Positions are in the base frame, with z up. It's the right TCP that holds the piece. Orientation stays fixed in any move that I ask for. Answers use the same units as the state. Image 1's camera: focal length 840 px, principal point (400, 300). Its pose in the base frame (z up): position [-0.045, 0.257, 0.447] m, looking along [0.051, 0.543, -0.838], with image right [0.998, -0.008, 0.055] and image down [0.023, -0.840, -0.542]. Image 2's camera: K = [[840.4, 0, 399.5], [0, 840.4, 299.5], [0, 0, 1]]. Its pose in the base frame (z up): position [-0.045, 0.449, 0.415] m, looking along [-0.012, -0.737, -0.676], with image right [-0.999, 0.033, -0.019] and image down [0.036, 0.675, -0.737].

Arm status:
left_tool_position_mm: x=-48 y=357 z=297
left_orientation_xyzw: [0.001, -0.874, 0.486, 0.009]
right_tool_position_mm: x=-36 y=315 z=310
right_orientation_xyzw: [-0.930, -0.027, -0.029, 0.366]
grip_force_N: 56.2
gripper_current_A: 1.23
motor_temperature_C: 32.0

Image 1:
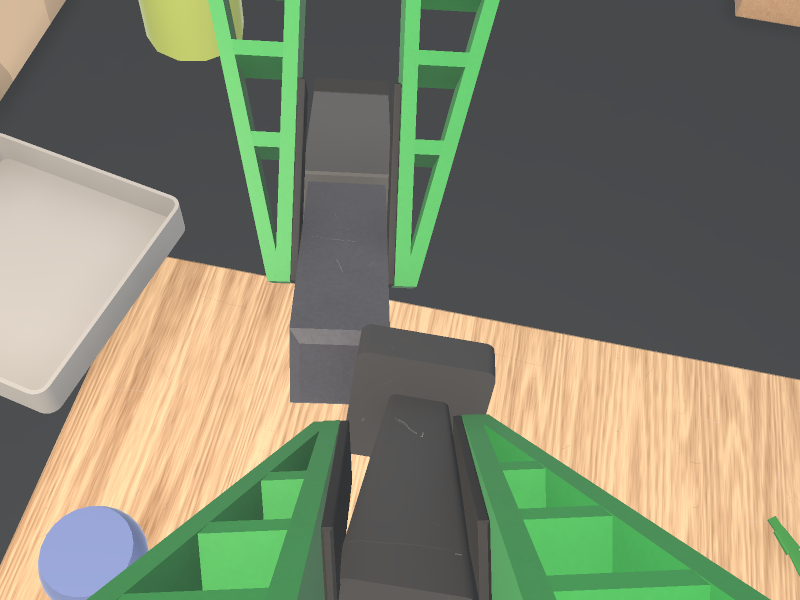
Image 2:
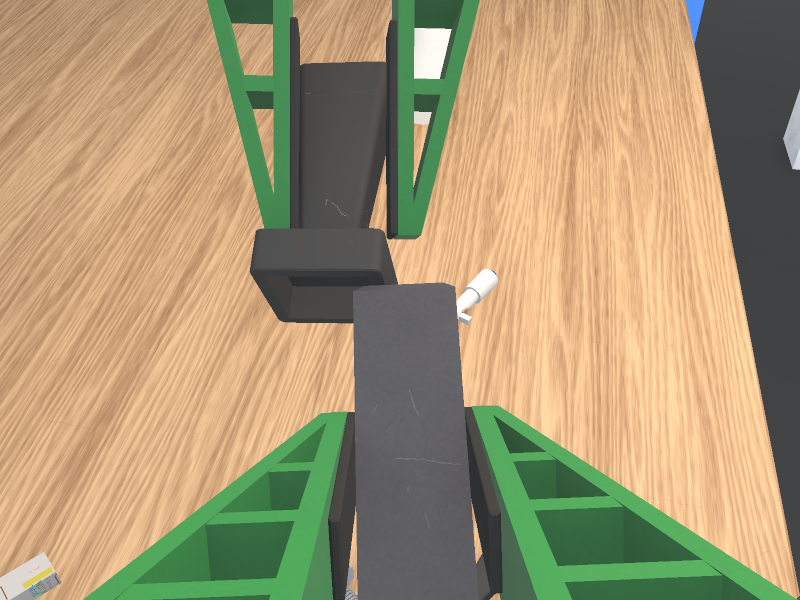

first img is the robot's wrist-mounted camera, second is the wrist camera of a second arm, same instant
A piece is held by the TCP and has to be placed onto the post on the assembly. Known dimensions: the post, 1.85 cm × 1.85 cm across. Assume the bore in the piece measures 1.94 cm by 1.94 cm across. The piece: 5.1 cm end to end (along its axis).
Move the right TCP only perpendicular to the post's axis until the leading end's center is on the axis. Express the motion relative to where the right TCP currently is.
x=-15 y=0 z=1
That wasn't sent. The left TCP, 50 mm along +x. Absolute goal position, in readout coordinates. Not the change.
x=2 y=357 z=297
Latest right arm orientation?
[-0.930, -0.027, -0.029, 0.366]
